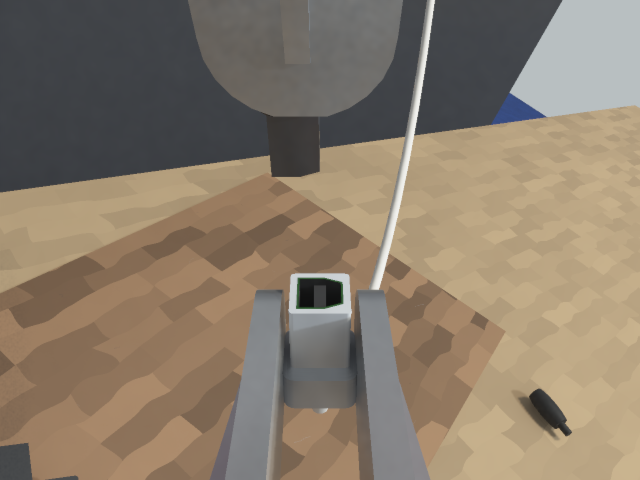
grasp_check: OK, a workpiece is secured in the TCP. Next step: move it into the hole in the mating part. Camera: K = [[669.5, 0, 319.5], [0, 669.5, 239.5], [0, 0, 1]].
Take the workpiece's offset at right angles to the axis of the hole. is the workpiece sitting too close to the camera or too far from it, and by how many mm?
too close to the camera, 1.9 mm
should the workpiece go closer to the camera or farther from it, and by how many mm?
farther from the camera, 1.9 mm
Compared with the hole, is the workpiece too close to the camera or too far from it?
Too close
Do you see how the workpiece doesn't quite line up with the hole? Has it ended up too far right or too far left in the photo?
It's ended up too far left.
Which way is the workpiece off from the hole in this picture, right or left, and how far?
Left, 3.7 mm
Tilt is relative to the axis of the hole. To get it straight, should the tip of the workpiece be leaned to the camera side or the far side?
Lean it 13° to the camera side.
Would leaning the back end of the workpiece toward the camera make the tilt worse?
Yes
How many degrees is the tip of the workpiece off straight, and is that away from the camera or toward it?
13°, away from the camera
